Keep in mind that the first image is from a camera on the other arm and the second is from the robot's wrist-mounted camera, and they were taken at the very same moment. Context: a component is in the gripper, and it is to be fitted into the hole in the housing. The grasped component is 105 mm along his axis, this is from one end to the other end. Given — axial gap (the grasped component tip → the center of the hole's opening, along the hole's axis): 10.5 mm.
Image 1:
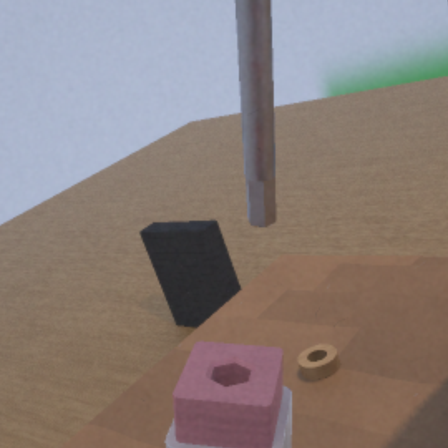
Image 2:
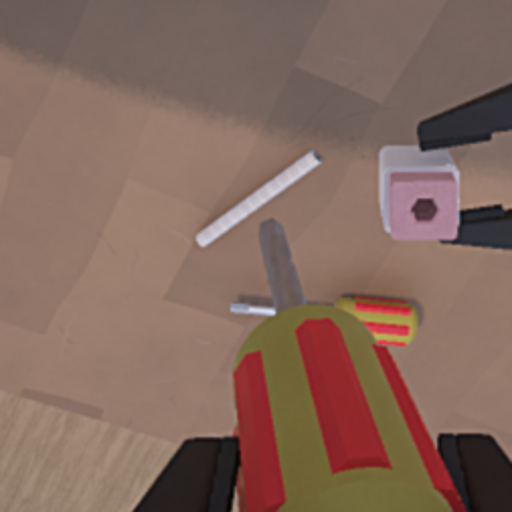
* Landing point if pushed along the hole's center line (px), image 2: (273, 213)
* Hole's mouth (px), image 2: (424, 210)
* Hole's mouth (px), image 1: (230, 371)
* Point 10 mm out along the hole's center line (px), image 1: (229, 312)
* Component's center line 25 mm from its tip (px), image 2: (282, 275)
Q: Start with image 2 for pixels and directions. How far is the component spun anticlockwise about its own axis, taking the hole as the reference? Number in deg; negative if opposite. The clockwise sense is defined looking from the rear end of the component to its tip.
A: 20
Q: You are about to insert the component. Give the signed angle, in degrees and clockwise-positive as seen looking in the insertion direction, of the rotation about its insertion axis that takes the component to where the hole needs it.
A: +20°
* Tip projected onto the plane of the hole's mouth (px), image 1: (262, 270)
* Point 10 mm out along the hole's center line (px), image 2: (429, 225)
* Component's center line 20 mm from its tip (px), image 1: (258, 123)
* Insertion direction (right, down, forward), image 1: [0.02, 0.92, 0.38]
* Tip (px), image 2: (270, 229)
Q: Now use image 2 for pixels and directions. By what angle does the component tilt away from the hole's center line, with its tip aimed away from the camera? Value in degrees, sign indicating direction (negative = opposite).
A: -1
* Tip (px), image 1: (261, 221)
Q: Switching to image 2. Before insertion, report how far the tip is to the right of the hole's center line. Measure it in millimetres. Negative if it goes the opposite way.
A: -35.3
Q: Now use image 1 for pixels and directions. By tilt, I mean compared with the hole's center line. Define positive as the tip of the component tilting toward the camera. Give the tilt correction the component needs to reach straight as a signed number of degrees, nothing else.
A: 10
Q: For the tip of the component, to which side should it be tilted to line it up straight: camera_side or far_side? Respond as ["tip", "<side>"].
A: ["tip", "camera_side"]
